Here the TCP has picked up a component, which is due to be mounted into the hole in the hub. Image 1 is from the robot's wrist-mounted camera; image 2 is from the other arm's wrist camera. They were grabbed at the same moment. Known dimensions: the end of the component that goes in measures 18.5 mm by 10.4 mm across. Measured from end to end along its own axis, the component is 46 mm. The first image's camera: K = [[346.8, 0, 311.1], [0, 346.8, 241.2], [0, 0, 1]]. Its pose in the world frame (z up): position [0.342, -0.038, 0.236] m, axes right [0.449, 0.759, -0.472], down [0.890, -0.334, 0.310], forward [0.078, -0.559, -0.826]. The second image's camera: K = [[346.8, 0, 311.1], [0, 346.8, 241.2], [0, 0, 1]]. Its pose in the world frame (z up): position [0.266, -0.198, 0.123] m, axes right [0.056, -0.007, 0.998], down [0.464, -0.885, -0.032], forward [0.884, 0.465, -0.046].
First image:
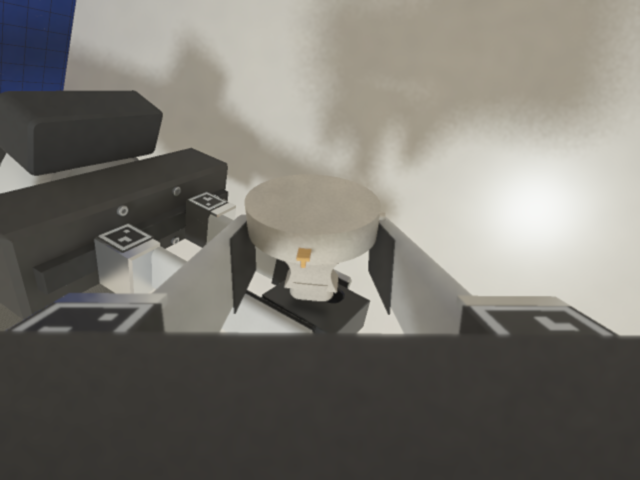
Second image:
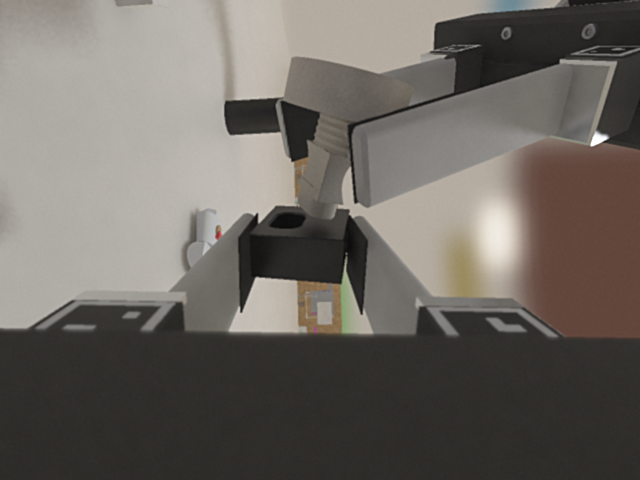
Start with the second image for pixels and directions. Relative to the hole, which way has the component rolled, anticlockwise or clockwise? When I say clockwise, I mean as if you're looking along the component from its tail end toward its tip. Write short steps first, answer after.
Across its tip, its midline runs from (302, 208) to (326, 211)
Matched to the hole, that would run from (301, 206) to (327, 213)
So it's rolled about 30° anticlockwise
=> Anticlockwise

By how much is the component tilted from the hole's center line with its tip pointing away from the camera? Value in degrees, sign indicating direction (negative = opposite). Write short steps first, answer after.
If it were straight, the component would be seen about 74° from end-on
It's seen about 73° from end-on
Its tail end leans 74 - 73 = 1° nearer to the camera, so its tip points further from the camera
=> 1

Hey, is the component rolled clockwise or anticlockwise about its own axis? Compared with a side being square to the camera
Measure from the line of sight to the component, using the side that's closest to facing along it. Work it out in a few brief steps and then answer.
Across its tip, its midline runs from (302, 208) to (326, 211)
Square to the camera, that would run from (301, 206) to (327, 213)
So it's rolled about 26° anticlockwise
=> Anticlockwise

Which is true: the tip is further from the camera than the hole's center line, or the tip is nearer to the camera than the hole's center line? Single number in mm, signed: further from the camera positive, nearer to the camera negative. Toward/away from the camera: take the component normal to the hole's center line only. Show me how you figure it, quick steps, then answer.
The second image: tip at (314, 209), hole at (288, 219)
The first image: tip at (311, 291), hole at (323, 289)
Let g be the gap along the axis, d the offset away from the second image's camera, and s the offset to the right in the second image
s ≈ 9.9 mm
In the second image it looks 3.6 mm out along the axis: 0.95 g + 0.3 d - 0.01 s = 3.6
In the first image it looks -4.8 mm across the axis (right is positive): 0.95 d - 0.3 s = -4.8
Solving: g = 4.5 mm, d = -1.9 mm
=> -1.9

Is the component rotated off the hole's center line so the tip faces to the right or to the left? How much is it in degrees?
13° left

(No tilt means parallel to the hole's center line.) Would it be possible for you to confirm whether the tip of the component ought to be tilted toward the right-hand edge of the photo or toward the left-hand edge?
It ought to be tilted toward the right-hand edge.

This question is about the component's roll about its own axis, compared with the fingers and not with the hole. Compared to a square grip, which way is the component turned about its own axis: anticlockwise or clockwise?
Clockwise
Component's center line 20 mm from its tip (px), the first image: (311, 257)
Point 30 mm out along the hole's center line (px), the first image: (333, 232)
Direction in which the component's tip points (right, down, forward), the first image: [0.00, 0.77, 0.64]
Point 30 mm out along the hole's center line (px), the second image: (286, 136)
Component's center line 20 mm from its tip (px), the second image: (328, 156)
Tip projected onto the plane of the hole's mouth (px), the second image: (314, 221)
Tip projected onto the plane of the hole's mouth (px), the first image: (310, 299)
